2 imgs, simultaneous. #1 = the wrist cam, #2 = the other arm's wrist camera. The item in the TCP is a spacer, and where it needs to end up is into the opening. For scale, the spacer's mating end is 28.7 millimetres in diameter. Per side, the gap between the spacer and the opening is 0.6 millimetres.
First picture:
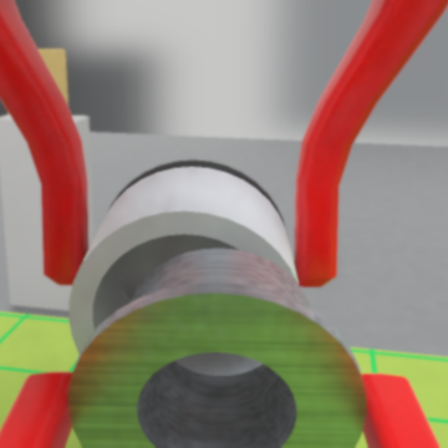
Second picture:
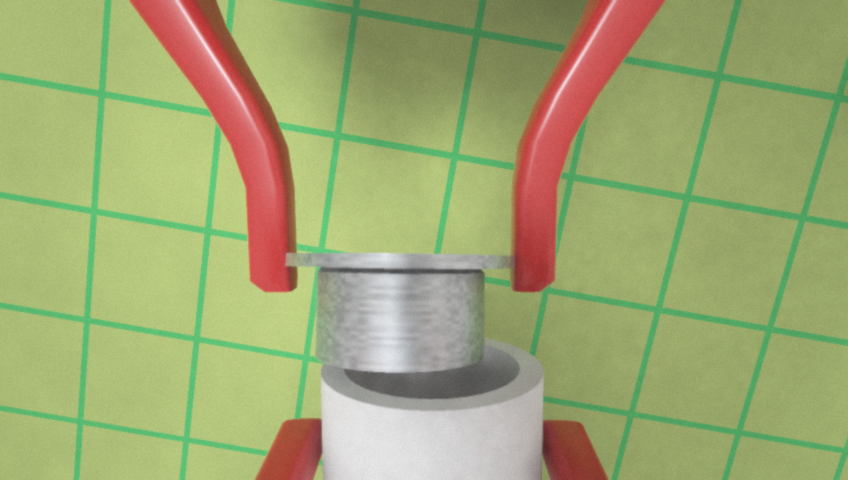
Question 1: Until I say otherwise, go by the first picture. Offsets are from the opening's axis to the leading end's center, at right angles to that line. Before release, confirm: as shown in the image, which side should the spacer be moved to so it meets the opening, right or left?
Left
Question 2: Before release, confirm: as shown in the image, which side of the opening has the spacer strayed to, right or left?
Right
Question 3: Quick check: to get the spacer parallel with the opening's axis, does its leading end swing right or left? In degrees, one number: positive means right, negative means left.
0
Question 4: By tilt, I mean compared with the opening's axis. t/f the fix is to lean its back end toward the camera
true
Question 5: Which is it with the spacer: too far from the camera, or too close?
Too close to the camera, 1 mm.
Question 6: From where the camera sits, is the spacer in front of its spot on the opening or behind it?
in front
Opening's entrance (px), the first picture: (186, 319)
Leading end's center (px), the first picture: (219, 325)
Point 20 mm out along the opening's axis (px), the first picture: (175, 410)
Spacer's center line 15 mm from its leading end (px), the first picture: (217, 402)
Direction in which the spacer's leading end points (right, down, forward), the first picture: [0.02, -0.40, 0.92]
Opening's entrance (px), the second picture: (431, 363)
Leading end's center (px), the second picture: (400, 352)
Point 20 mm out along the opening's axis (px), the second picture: (431, 248)
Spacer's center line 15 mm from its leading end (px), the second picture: (401, 265)
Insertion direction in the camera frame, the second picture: [0.00, 1.00, 0.07]
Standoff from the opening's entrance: 2 mm
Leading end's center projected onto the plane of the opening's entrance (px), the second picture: (400, 363)
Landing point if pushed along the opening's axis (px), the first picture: (219, 318)
